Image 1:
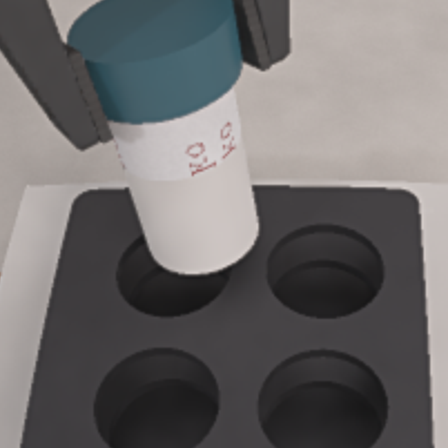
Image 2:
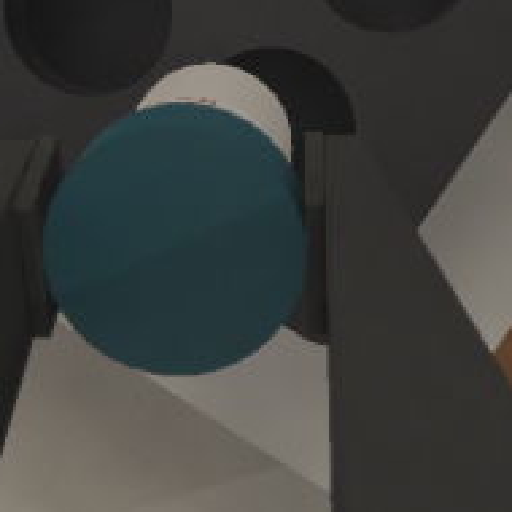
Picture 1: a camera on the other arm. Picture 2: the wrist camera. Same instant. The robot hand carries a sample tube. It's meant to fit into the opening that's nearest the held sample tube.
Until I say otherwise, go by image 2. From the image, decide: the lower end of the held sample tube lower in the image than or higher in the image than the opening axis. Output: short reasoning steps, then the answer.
Tip at (211, 142), opening at (271, 131)
Gap along the axis ≈ 4.1 mm
Pushed straight in, it lands at (214, 139)
Its miss has a component of 8.1 px toward the bottom of the picture
Scale that way ≈ 6.35 px/mm
Offset = 8.1 / 6.35 = 1.3 mm
So: Lower

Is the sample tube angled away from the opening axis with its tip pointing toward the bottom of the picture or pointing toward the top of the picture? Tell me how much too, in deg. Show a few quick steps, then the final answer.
Tip at (211, 142)
50 mm back along its center line: (180, 237)
If it were straight, that would be at (172, 185)
The difference has a component of 52.0 px toward the bottom of the picture
At about 8.47 px/mm, that's 52.0 / 8.47 = 6.1 mm
Its back end leans asin(6.1 / 50) = 7° that way, so its tip points toward the top of the picture
So: 7° up

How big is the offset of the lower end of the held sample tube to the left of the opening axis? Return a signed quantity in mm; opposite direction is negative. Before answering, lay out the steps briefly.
Tip at (211, 142), opening at (271, 131)
Gap along the axis ≈ 4.1 mm
Pushed straight in, it lands at (214, 139)
Its miss has a component of 57.3 px left
Scale that way ≈ 6.36 px/mm
Offset = 57.3 / 6.36 = 9.0 mm
So: 9.0

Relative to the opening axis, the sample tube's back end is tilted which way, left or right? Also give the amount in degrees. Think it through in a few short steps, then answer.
Tip at (211, 142)
50 mm back along its center line: (180, 237)
If it were straight, that would be at (172, 185)
The difference has a component of 6.0 px right
At about 8.55 px/mm, that's 6.0 / 8.55 = 0.7 mm
Its back end leans asin(0.7 / 50) = 1° that way, so its tip points left
So: 1° right
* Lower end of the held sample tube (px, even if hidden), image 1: (203, 235)
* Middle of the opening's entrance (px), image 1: (173, 268)
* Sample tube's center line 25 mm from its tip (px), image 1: (182, 150)
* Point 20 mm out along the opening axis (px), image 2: (265, 144)
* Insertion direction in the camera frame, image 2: [0.02, -0.17, 0.99]
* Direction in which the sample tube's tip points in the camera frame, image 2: [0.00, -0.29, 0.96]
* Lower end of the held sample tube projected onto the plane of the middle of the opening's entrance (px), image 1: (206, 247)
